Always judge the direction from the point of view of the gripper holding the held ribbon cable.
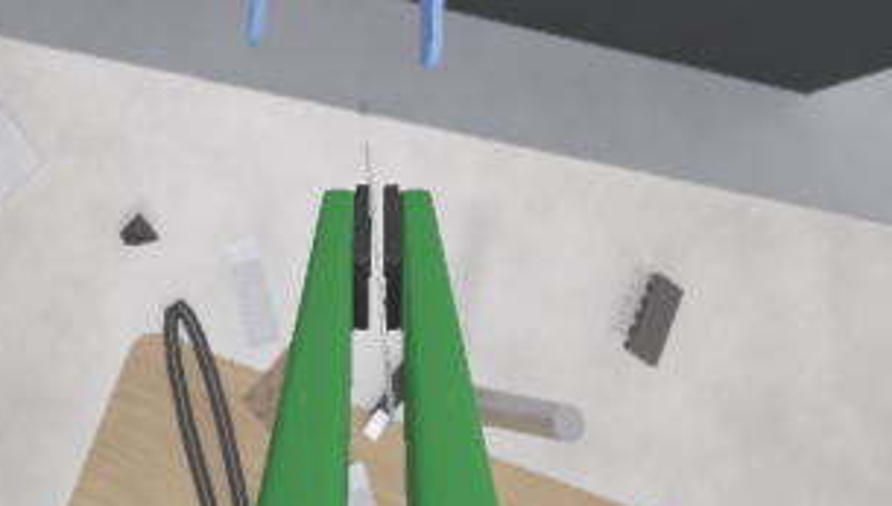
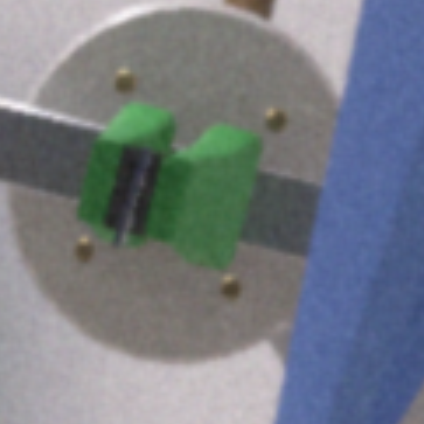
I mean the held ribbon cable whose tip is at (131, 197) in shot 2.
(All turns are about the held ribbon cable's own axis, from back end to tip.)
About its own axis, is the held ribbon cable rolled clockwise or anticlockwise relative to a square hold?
anticlockwise
